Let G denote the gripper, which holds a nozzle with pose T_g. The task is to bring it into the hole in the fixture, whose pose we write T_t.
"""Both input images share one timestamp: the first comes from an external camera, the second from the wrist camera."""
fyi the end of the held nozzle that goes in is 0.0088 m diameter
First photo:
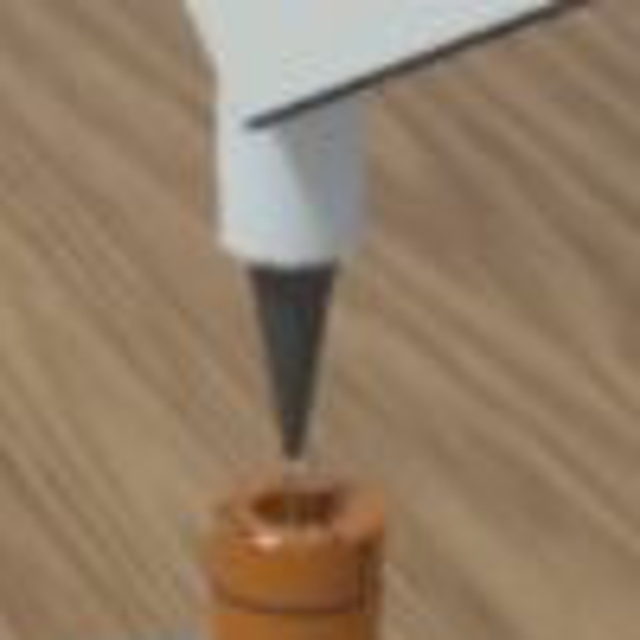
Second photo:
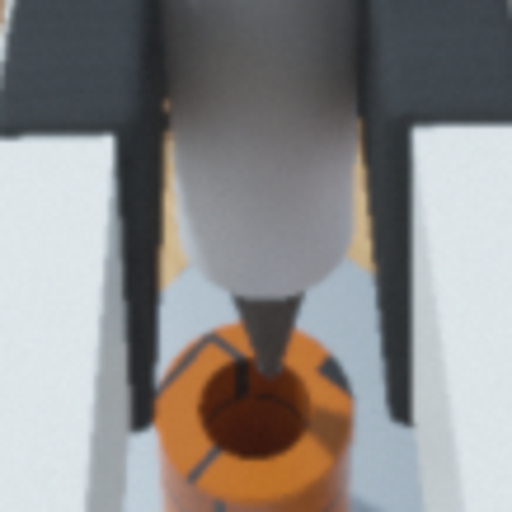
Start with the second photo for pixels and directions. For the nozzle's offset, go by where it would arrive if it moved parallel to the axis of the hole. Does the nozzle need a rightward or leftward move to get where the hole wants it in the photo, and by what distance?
Leftward, 1.3 mm
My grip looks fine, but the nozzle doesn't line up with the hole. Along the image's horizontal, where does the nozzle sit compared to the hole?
To the right of it.
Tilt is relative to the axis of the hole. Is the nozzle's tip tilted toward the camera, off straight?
Yes.
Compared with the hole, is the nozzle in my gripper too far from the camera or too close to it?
It's too far from the camera.
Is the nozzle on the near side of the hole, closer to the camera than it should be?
No
